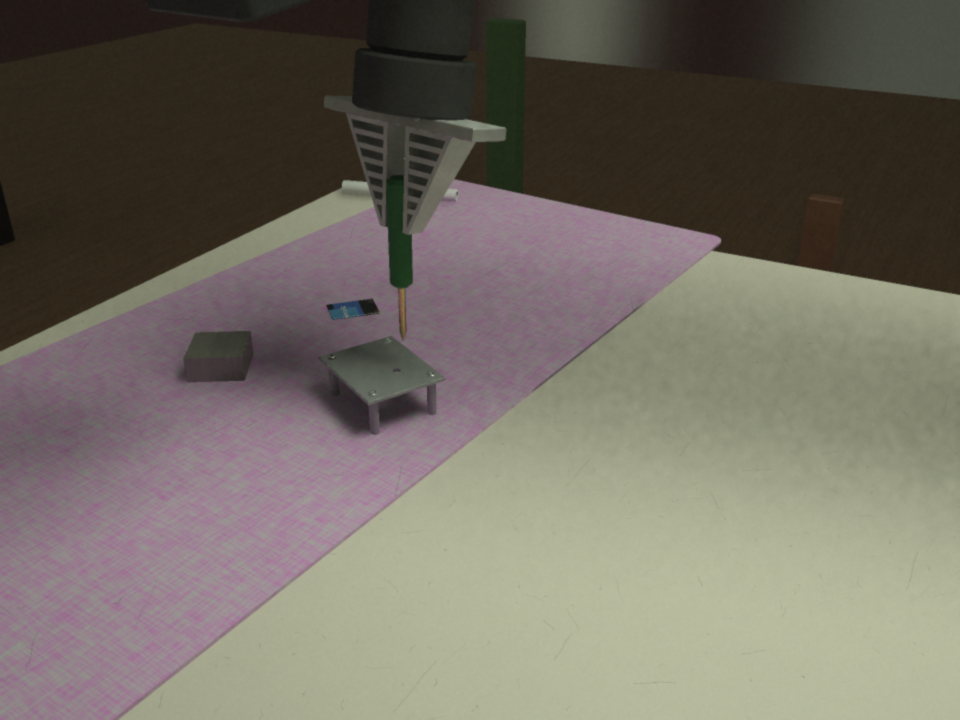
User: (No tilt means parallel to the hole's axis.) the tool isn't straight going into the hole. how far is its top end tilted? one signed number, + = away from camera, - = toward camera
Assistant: -2°
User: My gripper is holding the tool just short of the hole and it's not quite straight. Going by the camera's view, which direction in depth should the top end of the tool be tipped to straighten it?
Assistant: Away from the camera
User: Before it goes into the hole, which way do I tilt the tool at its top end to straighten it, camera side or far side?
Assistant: Far side
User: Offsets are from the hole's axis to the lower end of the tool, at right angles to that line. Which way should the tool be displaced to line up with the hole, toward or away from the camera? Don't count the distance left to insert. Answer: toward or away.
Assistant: toward
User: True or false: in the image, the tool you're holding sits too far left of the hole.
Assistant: False
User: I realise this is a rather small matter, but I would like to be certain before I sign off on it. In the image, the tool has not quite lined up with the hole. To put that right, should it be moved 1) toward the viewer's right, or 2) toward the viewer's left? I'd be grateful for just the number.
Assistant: 2
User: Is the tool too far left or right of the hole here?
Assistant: right
